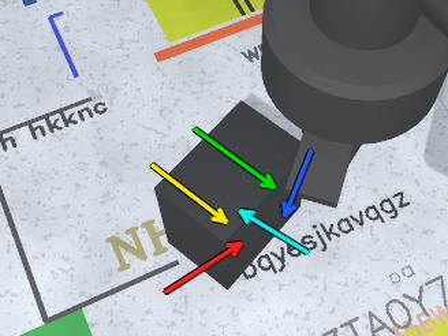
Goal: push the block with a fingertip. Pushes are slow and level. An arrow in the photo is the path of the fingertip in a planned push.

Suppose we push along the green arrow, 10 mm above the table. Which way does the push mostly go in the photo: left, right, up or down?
right

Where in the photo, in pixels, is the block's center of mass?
[234, 198]

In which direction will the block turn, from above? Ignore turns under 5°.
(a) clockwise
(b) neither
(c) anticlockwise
a
